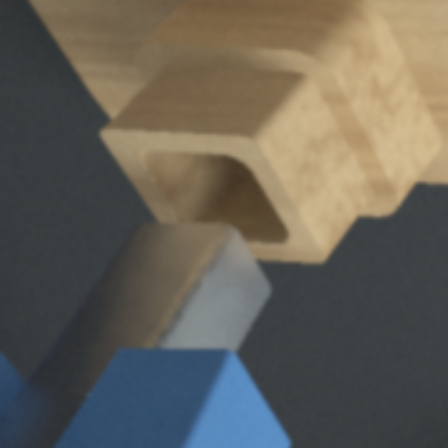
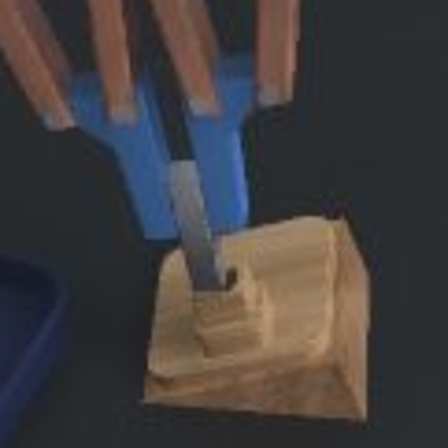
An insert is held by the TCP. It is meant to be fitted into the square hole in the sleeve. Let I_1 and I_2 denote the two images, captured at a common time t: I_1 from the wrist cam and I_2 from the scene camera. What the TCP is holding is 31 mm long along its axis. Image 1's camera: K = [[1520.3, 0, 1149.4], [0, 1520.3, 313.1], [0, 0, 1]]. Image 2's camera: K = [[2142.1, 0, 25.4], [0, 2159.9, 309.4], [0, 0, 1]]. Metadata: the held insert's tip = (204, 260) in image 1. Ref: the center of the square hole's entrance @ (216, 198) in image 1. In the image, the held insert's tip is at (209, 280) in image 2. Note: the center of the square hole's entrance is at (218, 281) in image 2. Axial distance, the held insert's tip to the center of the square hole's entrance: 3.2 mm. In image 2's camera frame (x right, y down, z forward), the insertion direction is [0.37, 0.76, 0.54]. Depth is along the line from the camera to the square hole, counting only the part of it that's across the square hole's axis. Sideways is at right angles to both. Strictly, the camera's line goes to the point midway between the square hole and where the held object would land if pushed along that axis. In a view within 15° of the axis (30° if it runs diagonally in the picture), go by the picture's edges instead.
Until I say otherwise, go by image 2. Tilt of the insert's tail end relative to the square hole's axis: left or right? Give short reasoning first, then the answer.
Tip at (209, 280)
30 mm back along its center line: (183, 173)
If it were straight, that would be at (166, 177)
The difference has a component of 17.0 px right
At about 4.5 px/mm, that's 17.0 / 4.5 = 3.8 mm
Its tail end leans asin(3.8 / 30) = 7° that way, so its tip points left
Answer: right
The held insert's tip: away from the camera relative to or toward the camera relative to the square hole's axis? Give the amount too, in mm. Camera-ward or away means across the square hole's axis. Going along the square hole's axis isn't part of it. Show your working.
Image 2: tip at (209, 280), square hole at (218, 281)
Image 1: tip at (204, 260), square hole at (216, 198)
Let g be the gap along the axis, d the offset away from image 2's camera, and s the offset to the right in image 2
s ≈ -1.7 mm
In image 2 it looks 1.0 mm out along the axis: 0.83 g + 0.56 d = 1.0
In image 1 it looks 2.1 mm across the axis (right is positive): -0.92 d + 0.4 s = 2.1
Solving: g = 3.2 mm, d = -3.0 mm
Answer: toward, 3.0 mm
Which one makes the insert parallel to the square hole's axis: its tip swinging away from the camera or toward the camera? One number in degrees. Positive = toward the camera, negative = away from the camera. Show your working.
If it were straight, the insert would be seen about 56° from end-on
It's seen about 54° from end-on
Its tail end leans 56 - 54 = 2° toward the camera, so its tip points away from the camera
Answer: 2
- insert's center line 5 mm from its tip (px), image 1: (174, 306)
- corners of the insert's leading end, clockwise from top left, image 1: (130, 222), (233, 222), (275, 295), (177, 295)
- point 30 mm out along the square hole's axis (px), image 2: (176, 179)
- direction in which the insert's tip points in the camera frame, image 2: [0.24, 0.78, 0.58]
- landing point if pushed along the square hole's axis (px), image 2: (214, 291)
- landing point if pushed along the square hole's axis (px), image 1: (228, 231)
